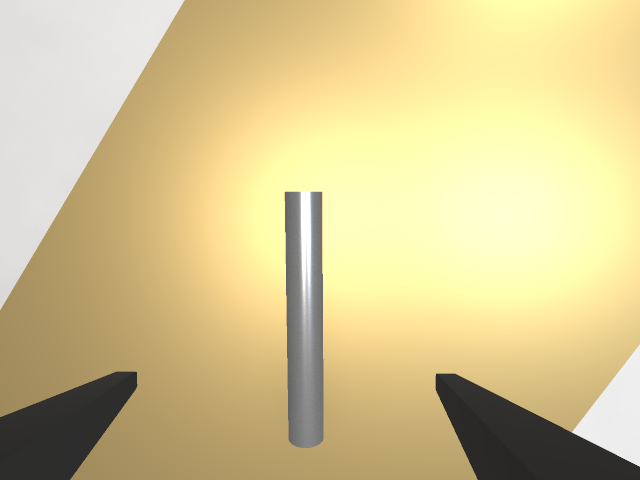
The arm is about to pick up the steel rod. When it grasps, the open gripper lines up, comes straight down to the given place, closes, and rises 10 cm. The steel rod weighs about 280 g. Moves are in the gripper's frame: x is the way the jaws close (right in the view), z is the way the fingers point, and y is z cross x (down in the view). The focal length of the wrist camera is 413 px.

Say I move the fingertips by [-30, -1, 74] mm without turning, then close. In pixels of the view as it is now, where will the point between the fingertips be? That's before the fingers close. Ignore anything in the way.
[238, 314]

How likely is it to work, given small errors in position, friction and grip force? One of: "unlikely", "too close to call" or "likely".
too close to call
